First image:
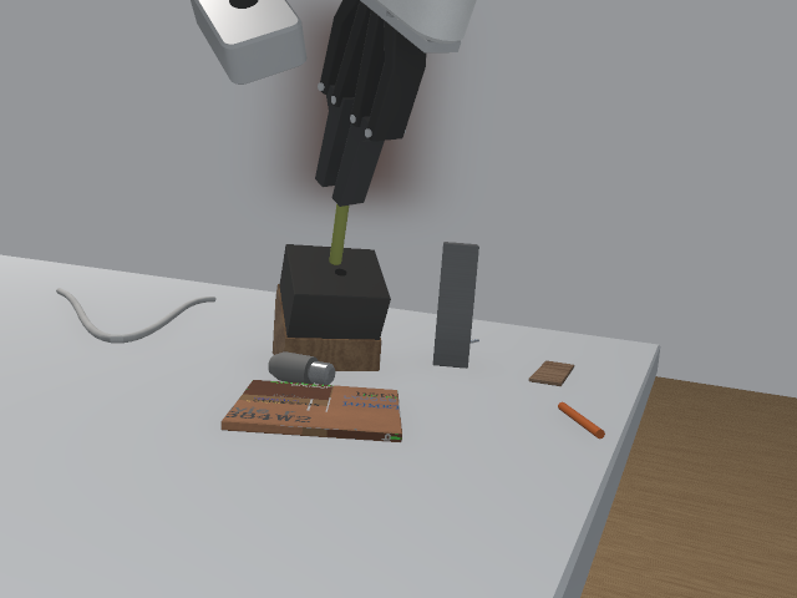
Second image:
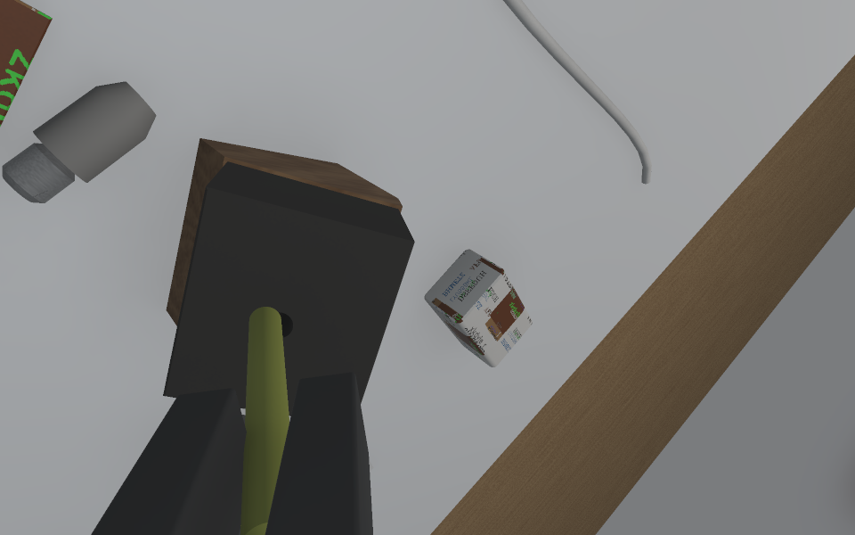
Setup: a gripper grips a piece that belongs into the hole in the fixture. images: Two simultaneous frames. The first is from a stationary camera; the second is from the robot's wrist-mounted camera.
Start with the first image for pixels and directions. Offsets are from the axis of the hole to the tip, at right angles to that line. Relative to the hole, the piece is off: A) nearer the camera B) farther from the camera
A
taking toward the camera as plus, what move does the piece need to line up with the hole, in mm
-5.7 mm
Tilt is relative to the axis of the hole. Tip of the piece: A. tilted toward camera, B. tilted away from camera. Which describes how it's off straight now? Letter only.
A
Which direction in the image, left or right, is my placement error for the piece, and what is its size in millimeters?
Left, 5.0 mm
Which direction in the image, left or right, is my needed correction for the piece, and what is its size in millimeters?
Right, 5.0 mm
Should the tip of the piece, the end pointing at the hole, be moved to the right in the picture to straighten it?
No
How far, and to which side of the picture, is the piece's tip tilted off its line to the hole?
4° to the right
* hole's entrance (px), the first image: (340, 272)
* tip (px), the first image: (335, 263)
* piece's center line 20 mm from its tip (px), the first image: (338, 236)
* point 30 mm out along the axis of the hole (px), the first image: (348, 235)
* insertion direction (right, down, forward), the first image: [-0.22, 0.78, 0.58]
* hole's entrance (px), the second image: (278, 325)
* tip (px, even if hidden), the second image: (265, 319)
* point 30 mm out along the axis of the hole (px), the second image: (269, 383)
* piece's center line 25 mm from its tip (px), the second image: (266, 366)
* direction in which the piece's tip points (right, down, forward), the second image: [-0.28, -0.34, 0.90]
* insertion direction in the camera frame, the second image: [-0.18, -0.36, 0.92]
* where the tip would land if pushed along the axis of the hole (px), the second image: (268, 302)
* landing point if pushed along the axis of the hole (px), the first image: (332, 275)
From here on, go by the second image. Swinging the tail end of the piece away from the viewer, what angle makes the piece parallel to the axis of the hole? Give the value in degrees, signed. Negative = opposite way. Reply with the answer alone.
2
